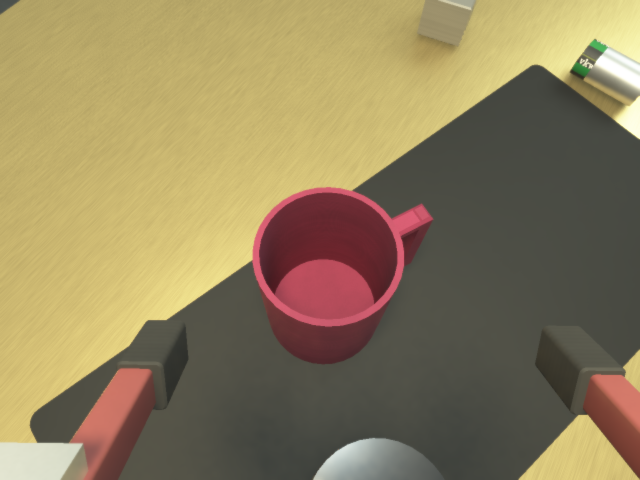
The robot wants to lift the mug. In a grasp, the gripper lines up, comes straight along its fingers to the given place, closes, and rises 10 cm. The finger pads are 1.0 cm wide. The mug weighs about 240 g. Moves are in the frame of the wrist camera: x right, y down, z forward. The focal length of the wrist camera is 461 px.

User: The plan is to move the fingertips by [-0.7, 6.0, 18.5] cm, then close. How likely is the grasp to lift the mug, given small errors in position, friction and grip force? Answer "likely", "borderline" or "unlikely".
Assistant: unlikely

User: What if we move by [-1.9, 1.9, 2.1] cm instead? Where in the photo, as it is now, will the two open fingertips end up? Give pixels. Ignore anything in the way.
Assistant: [144, 388] and [442, 392]

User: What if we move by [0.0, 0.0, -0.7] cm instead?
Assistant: [178, 348] and [552, 353]

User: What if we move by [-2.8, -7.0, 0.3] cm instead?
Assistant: [84, 70] and [426, 77]

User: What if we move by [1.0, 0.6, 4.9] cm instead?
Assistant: [254, 326] and [501, 330]

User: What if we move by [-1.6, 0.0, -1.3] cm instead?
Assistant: [101, 353] and [493, 358]

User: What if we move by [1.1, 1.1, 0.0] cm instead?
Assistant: [231, 385] and [580, 390]

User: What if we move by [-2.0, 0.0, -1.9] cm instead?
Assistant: [70, 360] and [487, 366]
